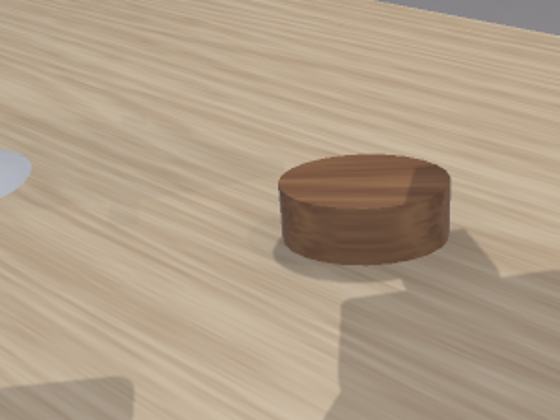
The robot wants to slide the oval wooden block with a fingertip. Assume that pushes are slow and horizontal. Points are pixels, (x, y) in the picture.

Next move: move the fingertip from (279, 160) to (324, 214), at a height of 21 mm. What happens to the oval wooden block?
It slides, and turns counterclockwise by about 45° (seen from above).
